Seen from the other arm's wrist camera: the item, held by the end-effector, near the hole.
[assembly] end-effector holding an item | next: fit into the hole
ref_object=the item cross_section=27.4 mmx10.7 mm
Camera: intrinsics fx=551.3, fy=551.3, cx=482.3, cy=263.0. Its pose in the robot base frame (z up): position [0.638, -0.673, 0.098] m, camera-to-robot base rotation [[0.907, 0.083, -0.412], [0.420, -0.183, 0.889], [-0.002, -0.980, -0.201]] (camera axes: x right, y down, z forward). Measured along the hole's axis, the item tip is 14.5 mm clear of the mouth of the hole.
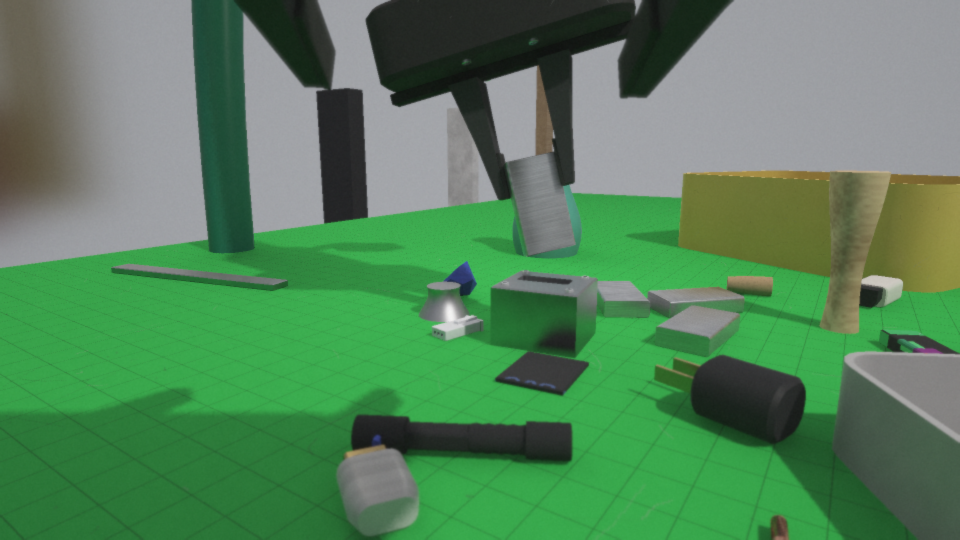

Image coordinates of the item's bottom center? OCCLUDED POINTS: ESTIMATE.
(549, 250)
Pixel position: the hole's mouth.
(544, 279)
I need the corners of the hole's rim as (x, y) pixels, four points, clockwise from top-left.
(515, 279), (523, 275), (574, 280), (567, 284)
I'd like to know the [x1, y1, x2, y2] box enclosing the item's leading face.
[523, 244, 576, 256]
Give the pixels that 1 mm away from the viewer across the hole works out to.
0.4
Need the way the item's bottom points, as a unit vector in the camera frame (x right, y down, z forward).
[0.22, 0.97, 0.08]
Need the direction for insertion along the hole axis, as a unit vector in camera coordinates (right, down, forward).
[0.00, 0.98, 0.20]
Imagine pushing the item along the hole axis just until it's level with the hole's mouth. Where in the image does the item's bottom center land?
(548, 276)
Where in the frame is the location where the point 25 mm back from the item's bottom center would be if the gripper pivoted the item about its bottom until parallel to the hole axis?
(550, 203)
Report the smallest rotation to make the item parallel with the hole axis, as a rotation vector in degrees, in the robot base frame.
[1, 15, 0]
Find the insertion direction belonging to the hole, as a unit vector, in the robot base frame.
[0.00, 0.00, -1.00]
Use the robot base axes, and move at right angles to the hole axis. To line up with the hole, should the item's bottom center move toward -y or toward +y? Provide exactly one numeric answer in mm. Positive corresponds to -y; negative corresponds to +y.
+7
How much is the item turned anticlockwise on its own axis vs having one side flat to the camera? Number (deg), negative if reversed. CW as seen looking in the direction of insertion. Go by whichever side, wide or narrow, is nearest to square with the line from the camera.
+12
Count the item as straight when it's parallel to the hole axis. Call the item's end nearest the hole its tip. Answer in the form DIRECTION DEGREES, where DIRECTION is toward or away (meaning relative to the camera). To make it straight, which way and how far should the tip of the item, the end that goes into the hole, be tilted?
away 5
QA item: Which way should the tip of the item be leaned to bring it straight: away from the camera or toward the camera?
The tip should be leaned 5° away from the camera.
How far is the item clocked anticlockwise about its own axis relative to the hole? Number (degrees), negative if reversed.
+32
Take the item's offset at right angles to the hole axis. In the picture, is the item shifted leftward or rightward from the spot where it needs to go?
It's shifted rightward.
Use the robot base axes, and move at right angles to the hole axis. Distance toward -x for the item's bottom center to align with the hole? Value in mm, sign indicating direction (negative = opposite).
0
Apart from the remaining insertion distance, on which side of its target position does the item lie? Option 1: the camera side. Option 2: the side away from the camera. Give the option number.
2
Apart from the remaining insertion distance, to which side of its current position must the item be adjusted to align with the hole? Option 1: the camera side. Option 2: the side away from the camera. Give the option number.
1
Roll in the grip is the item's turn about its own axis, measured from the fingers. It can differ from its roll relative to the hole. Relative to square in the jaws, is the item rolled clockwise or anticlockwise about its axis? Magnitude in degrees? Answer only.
Anticlockwise, 21°
